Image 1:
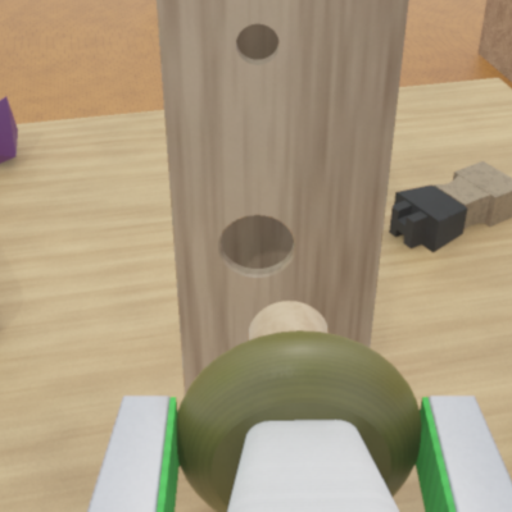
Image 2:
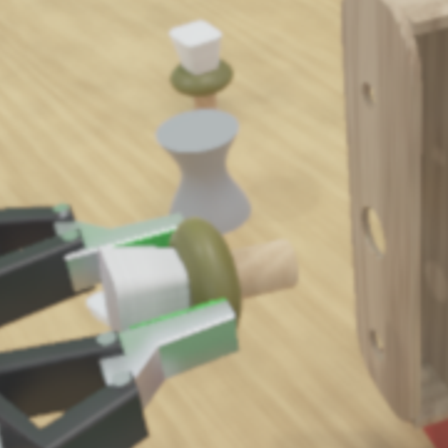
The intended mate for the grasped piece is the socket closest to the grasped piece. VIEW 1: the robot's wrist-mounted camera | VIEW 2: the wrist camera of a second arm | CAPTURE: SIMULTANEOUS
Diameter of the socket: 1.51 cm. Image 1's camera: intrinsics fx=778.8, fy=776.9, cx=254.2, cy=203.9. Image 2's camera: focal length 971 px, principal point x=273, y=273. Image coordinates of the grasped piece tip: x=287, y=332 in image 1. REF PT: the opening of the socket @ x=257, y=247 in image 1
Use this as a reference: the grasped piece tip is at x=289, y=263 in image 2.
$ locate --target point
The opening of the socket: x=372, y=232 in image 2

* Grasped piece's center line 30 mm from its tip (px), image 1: x=300, y=464
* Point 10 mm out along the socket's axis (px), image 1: x=257, y=277
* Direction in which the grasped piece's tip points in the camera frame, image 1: [-0.02, -0.47, 0.88]
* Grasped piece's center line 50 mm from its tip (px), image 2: x=111, y=303
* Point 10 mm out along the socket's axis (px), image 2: x=340, y=242
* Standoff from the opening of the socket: 27.3 mm
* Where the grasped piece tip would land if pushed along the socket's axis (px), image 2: x=380, y=236
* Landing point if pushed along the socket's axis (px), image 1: x=283, y=239

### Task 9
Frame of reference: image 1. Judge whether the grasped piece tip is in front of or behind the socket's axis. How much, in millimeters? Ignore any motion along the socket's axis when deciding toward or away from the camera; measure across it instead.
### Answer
In front, 1.8 mm

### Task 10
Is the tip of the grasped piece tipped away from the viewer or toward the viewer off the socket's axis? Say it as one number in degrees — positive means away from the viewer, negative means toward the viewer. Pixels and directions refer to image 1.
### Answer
+6

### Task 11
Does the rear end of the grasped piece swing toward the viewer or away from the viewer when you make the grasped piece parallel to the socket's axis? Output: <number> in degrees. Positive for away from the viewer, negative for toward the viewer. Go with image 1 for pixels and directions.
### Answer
+6

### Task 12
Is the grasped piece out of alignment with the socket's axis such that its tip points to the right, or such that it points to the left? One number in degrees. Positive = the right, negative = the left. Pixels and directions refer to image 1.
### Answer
-1

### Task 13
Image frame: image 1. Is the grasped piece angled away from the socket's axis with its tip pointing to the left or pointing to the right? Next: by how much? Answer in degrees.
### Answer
Left, 1°

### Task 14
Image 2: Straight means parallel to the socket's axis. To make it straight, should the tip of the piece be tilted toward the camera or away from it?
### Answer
The tip should be tilted 4° toward the camera.

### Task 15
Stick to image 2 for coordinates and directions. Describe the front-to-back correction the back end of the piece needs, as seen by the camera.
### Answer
Leaning away from the camera

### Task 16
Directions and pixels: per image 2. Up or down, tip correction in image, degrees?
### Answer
Up 4°

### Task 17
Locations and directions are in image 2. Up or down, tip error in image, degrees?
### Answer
Down 4°
